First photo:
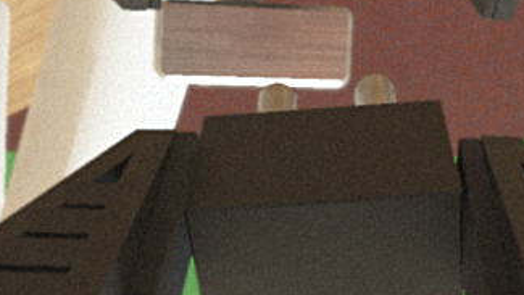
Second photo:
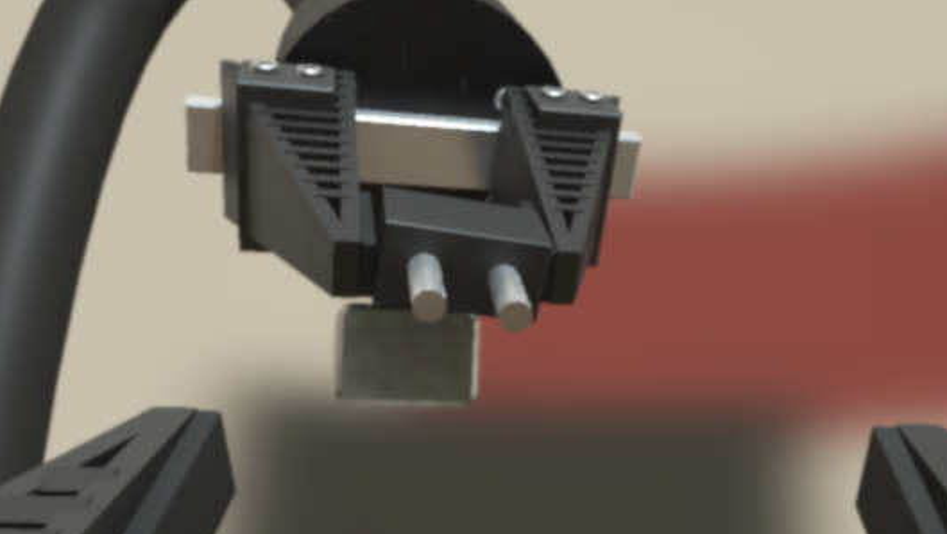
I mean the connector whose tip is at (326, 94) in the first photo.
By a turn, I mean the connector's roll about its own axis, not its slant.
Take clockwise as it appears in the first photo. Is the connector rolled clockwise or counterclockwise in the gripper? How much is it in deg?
counterclockwise, 5°
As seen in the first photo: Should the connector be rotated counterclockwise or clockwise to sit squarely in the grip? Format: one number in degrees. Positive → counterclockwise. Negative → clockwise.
-5
